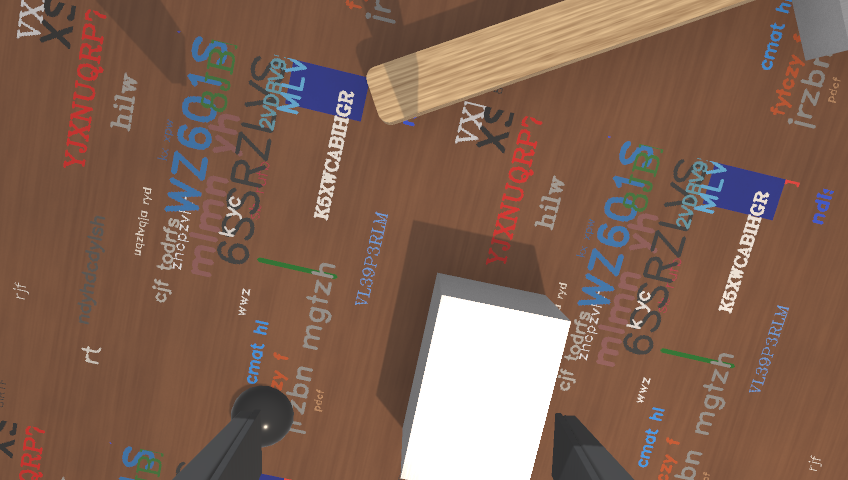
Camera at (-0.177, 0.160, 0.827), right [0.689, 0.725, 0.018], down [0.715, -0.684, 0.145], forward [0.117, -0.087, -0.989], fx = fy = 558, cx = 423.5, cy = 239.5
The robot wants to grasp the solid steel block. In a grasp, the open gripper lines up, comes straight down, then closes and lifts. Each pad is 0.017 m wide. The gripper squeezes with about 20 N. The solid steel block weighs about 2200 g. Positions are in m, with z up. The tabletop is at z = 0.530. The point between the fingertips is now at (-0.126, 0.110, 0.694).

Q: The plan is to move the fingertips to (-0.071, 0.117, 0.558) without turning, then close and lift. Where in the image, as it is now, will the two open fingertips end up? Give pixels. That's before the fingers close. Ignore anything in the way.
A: (423, 369) and (569, 371)

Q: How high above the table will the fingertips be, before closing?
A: 0.028 m

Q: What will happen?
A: A finger hits the solid steel block on the way in.

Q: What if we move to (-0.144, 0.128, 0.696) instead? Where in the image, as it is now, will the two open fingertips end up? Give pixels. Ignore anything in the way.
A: (261, 347) and (566, 351)

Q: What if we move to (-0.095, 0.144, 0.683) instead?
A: (442, 416) and (709, 420)
